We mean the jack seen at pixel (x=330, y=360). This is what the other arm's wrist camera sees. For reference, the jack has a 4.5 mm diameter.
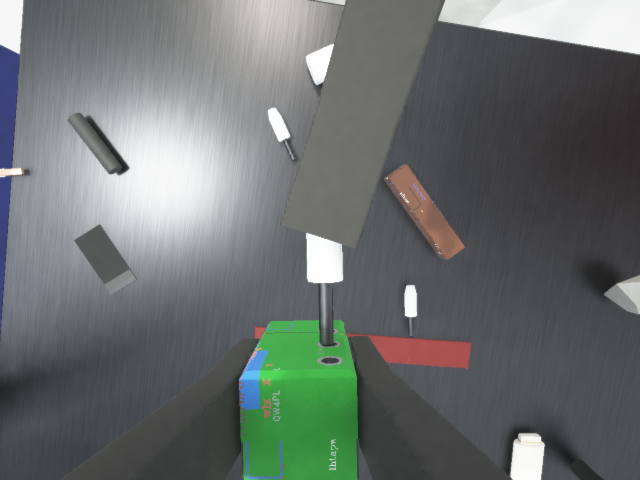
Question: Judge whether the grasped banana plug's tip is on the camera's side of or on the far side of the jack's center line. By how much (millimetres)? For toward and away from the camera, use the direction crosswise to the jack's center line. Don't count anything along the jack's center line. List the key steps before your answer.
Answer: Tip at (326, 344), jack at (330, 360)
Gap along the axis ≈ 0.9 mm
Pushed straight in, it lands at (326, 347)
Its miss has a component of 12.9 px away from the camera
Scale that way ≈ 1.24 px/mm
Offset = 12.9 / 1.24 = 10.4 mm
=> 10.4 mm to the far side
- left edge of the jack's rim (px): (321, 360)
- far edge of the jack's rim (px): (330, 357)
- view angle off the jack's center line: 71°
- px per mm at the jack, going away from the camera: 1.4
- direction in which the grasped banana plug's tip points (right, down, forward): [0.02, 1.00, 0.03]
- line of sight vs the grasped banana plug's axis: 73°
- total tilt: 0°
